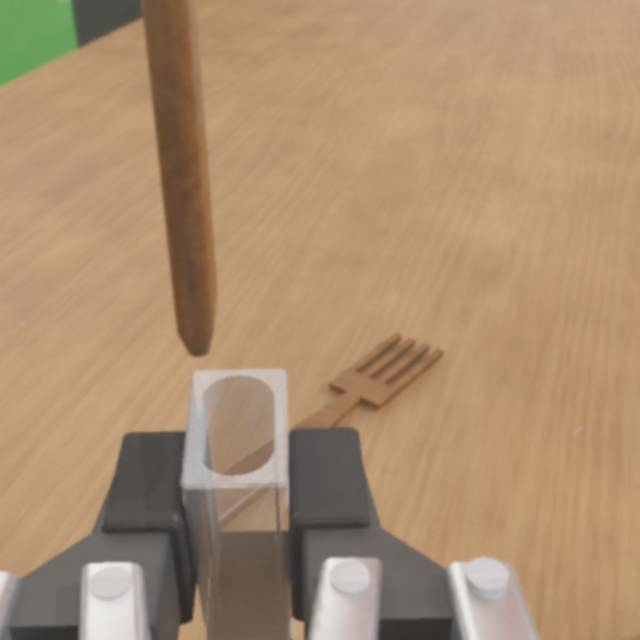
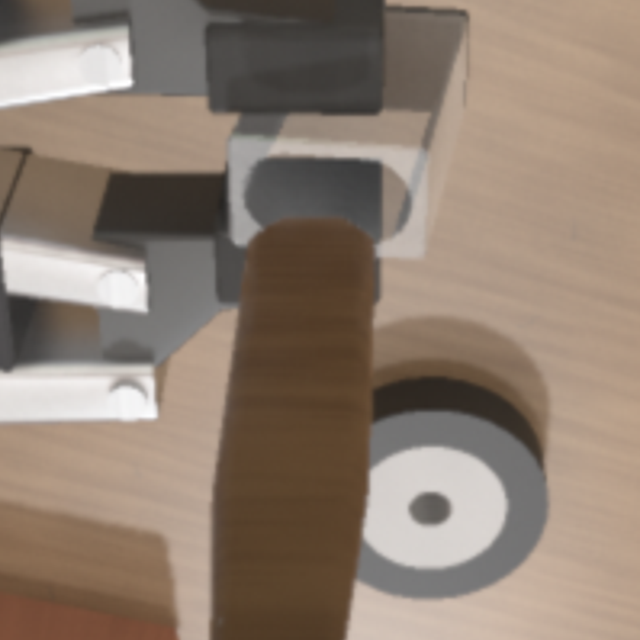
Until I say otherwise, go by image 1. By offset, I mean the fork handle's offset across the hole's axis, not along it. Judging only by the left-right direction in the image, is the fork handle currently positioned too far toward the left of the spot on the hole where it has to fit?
Yes
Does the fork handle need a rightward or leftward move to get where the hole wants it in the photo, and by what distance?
Rightward, 3 mm
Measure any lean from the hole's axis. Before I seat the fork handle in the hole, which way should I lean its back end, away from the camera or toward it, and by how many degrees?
Toward the camera, by 8 degrees.
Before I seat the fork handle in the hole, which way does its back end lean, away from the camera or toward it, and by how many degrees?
Away from the camera, by 8 degrees.
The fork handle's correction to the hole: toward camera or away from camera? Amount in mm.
Toward camera, 1 mm.
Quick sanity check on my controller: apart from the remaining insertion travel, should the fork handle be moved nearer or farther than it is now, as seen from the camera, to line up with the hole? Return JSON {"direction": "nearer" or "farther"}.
{"direction": "nearer"}
